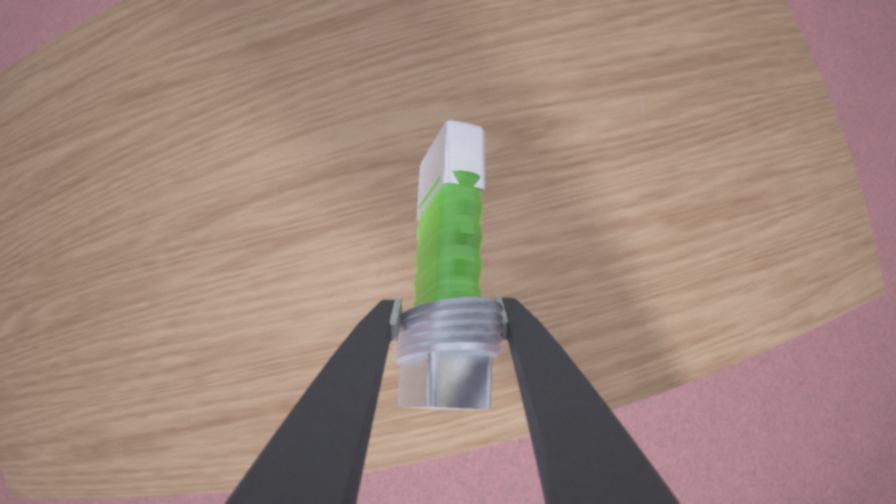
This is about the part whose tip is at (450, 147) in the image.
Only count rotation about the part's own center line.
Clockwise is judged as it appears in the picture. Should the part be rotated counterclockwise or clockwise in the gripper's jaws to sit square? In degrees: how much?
Counterclockwise, 19 degrees
